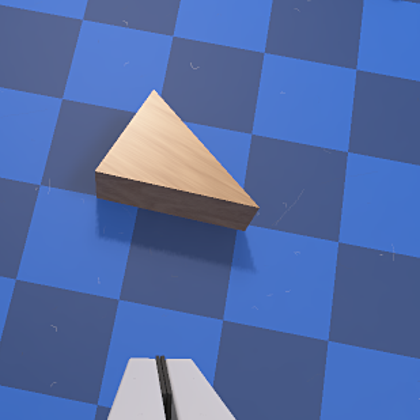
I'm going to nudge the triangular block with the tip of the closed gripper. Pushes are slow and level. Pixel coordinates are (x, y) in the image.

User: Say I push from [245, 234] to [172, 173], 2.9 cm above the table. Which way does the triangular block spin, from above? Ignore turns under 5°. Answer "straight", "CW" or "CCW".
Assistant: CCW
